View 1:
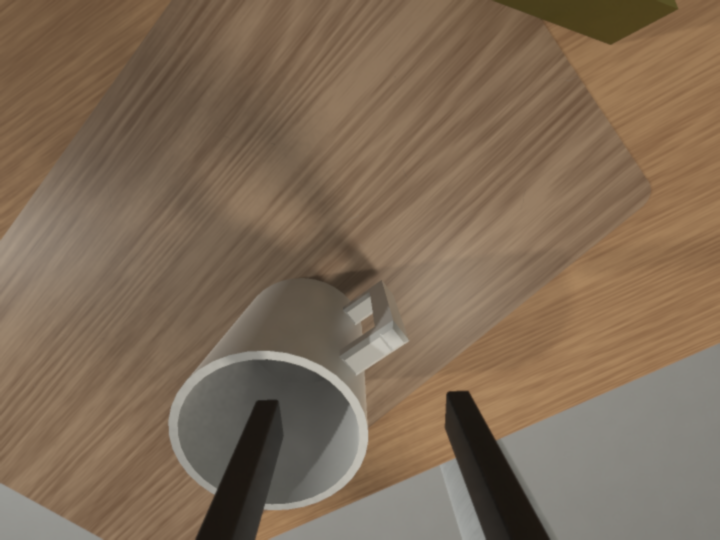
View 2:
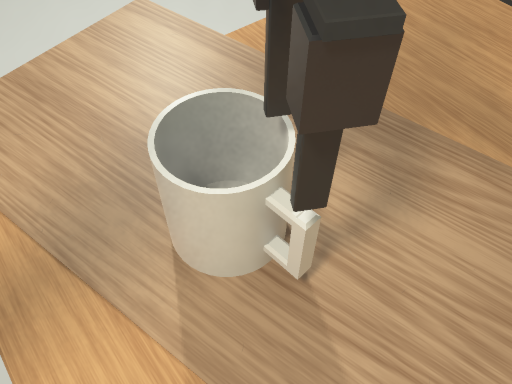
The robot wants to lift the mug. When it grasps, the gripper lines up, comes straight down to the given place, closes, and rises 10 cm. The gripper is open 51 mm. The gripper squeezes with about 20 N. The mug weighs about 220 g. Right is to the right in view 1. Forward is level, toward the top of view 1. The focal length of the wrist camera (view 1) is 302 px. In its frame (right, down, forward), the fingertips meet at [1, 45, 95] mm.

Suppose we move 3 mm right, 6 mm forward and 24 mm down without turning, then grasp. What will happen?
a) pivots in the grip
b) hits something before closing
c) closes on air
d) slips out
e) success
b

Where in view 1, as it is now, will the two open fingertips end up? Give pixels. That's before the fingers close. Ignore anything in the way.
[302, 356] and [435, 350]

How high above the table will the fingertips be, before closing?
84 mm
